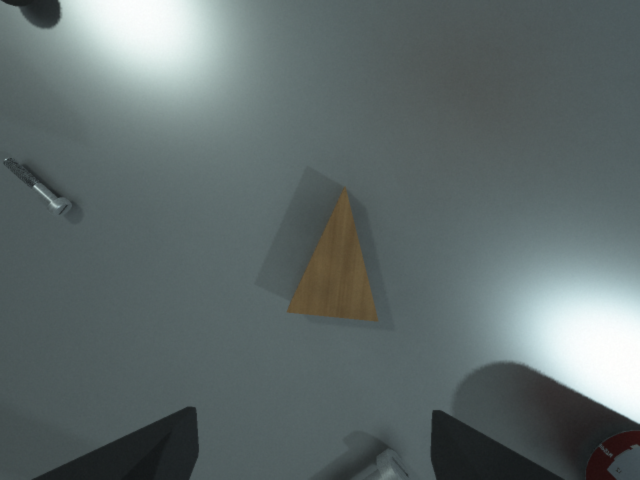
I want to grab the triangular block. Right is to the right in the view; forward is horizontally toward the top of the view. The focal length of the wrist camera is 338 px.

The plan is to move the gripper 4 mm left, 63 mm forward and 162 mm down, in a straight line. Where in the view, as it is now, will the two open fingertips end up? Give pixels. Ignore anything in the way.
(275, 200) and (365, 199)

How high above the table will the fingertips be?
7 mm

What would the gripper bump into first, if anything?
Nothing

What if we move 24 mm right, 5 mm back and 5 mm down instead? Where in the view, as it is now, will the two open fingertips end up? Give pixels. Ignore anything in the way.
(281, 436) and (506, 439)

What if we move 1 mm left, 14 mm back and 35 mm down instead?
(230, 401) and (400, 403)
